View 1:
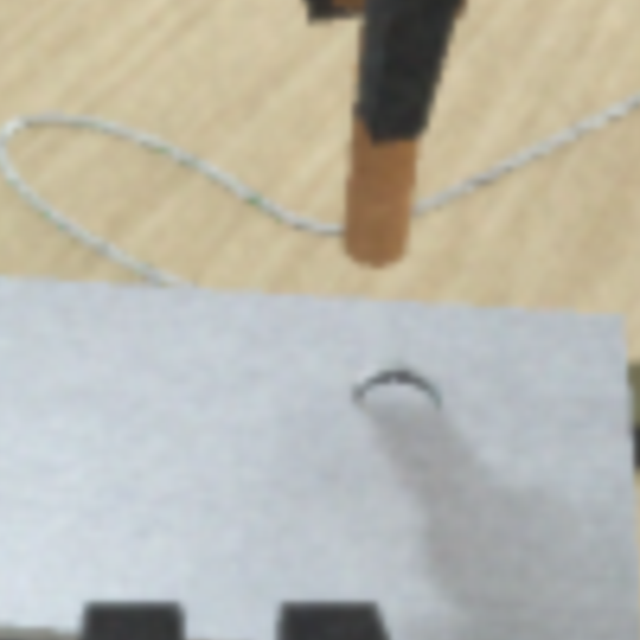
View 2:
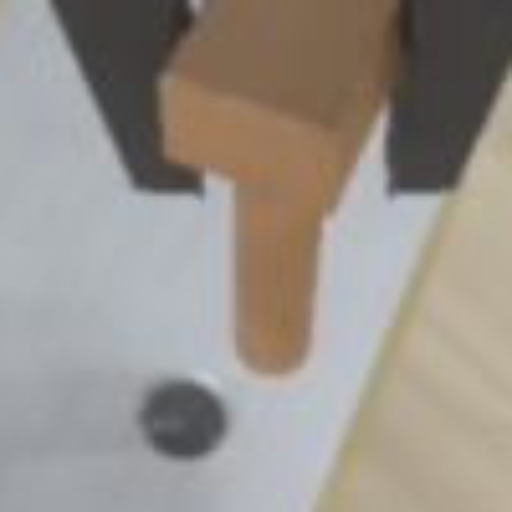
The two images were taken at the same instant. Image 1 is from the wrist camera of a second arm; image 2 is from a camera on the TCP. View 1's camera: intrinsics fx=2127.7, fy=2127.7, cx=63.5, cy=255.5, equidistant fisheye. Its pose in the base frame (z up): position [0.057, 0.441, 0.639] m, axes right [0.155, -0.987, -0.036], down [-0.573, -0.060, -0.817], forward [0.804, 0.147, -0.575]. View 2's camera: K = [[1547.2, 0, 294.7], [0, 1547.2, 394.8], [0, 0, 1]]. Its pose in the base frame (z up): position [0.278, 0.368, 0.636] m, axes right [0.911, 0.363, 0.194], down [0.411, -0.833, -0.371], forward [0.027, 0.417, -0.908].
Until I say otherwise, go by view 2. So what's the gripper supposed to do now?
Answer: Tilt the held dowel's rear end 5.3° right, pivoting on its tip. Move the held dowel 8 mm left and 3 mm closer to the camera. Then guide it straight in.
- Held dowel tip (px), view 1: x=373, y=249
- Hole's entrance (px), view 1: x=397, y=392
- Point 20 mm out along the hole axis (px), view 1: x=406, y=273
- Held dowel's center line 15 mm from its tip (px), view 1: x=382, y=161
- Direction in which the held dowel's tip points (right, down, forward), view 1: [0.03, 0.71, 0.70]
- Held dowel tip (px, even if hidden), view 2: x=272, y=345
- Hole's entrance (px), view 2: x=184, y=414
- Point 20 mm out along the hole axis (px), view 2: x=195, y=341
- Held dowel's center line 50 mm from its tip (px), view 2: x=284, y=72
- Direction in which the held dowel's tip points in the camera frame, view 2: [-0.03, 0.40, 0.92]
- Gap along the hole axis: 18 mm
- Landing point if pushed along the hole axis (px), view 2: x=255, y=408
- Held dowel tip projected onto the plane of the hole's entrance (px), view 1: x=367, y=352
